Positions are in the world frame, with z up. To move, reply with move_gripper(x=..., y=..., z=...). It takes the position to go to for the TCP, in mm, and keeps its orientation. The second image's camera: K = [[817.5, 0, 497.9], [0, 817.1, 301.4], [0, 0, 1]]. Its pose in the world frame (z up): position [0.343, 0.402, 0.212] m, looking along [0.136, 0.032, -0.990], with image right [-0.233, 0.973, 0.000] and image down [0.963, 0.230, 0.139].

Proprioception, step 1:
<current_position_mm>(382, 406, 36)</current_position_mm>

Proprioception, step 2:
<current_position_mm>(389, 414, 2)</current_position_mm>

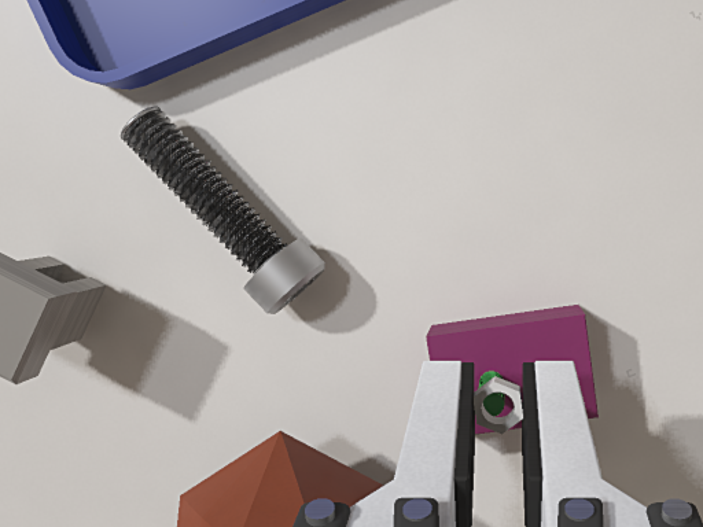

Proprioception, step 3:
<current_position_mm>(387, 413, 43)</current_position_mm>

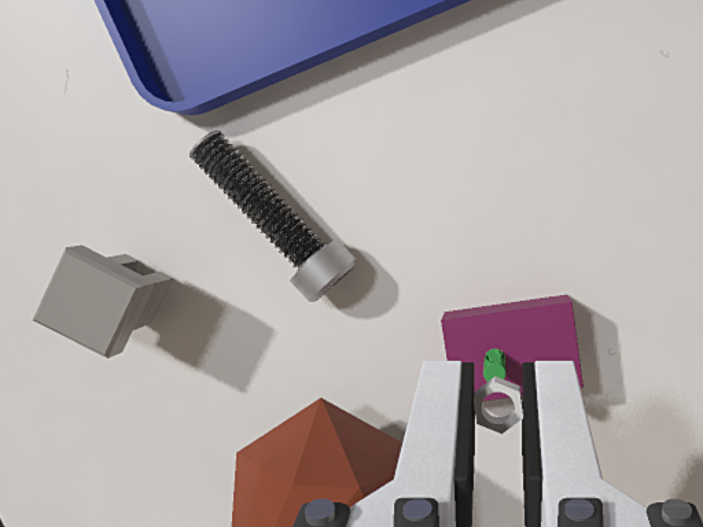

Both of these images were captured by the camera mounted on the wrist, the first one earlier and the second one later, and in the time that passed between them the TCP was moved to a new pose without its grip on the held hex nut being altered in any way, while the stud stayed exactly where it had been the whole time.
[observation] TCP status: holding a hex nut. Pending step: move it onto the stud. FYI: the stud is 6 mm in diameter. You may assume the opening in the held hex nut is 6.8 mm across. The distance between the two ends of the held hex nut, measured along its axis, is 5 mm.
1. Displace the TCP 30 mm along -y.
move_gripper(x=387, y=383, z=43)
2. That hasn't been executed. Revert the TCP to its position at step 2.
move_gripper(x=389, y=414, z=2)
